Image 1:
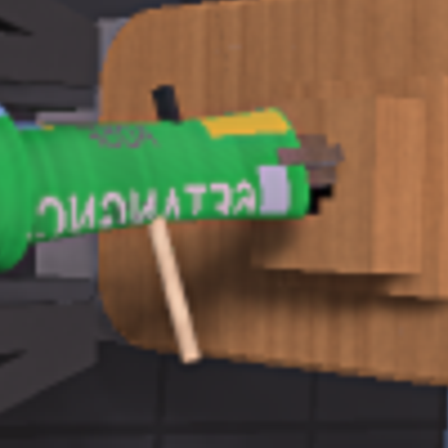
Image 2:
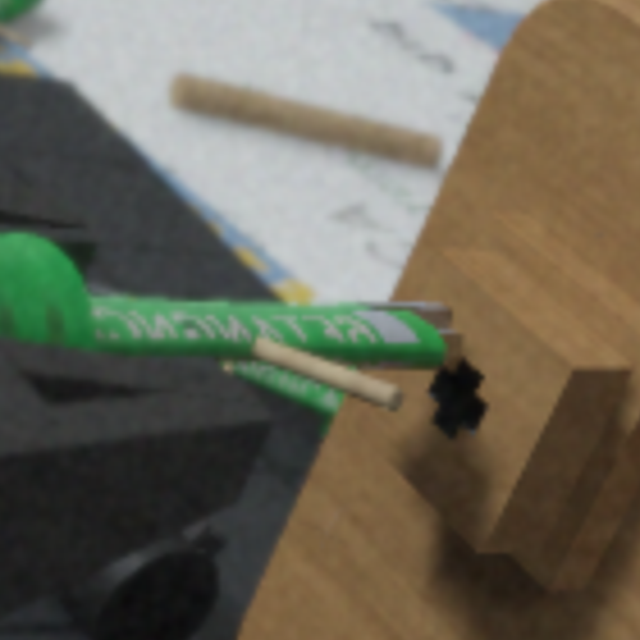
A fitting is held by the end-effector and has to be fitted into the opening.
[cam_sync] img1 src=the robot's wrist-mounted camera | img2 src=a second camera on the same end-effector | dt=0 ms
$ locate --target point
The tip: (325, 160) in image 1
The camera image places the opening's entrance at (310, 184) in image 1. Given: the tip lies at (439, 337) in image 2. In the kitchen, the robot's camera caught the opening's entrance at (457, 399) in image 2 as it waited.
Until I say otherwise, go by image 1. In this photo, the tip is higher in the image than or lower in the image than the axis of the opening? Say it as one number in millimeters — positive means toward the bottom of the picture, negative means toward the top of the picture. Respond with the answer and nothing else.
-2.1
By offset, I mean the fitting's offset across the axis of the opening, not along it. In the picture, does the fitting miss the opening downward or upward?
It misses upward in the picture.
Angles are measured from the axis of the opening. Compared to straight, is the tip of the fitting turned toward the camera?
No
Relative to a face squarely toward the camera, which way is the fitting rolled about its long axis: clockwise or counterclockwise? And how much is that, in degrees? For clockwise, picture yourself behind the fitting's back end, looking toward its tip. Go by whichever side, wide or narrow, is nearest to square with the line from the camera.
Unclear from this view: somewhere between 10° clockwise and 20° counterclockwise. I'd look again from closer, or from another side.
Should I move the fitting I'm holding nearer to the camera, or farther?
I should move it farther.
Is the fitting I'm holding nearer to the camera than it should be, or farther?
It's nearer than it should be.
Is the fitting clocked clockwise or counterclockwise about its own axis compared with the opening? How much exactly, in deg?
Counterclockwise, 18°
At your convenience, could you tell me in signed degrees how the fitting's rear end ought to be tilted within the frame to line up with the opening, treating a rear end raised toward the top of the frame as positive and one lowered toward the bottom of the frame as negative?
+4°
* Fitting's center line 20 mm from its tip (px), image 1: (148, 173)
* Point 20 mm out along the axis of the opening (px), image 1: (129, 180)
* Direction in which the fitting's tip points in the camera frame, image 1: [0.73, -0.07, 0.68]
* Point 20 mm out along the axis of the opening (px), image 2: (224, 401)
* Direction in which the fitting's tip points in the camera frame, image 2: [0.71, 0.00, 0.71]
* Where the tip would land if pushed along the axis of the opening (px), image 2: (460, 337)
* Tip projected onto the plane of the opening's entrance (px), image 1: (341, 160)
